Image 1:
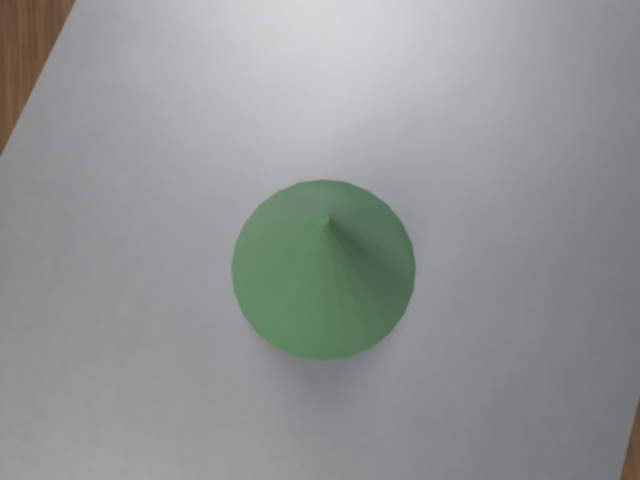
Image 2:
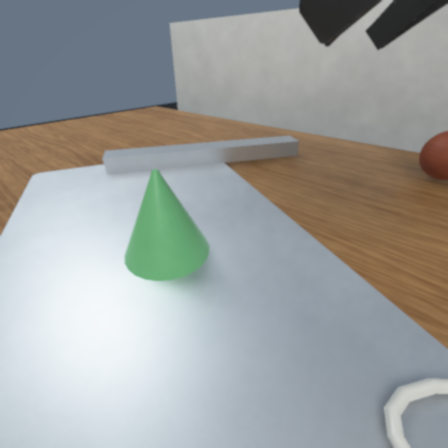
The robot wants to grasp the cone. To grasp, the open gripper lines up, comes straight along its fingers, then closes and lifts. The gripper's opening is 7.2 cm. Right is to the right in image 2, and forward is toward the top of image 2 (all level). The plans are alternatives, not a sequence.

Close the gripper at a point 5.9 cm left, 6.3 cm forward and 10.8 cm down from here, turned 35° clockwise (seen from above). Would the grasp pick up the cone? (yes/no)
no

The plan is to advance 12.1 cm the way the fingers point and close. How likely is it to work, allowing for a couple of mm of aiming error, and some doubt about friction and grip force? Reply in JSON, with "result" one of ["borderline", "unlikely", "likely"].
{"result": "unlikely"}
